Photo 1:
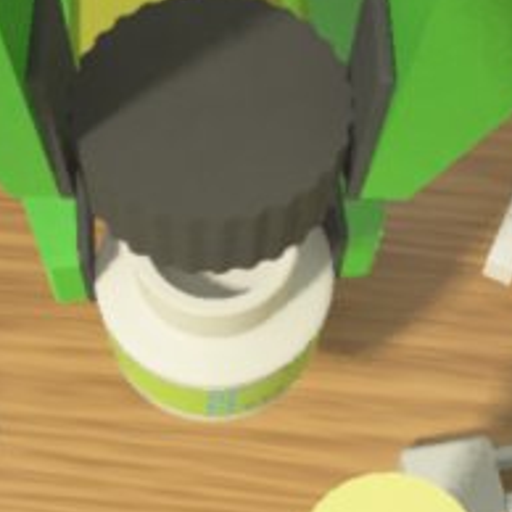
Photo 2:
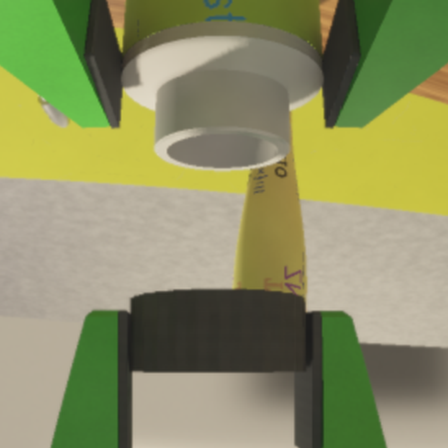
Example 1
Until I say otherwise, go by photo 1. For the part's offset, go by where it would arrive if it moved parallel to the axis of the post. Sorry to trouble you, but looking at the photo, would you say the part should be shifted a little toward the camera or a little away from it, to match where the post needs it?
away
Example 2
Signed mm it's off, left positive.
1 mm
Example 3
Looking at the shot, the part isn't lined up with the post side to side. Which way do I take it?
Right
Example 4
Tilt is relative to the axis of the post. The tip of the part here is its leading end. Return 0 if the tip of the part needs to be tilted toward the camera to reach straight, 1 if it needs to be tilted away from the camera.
1
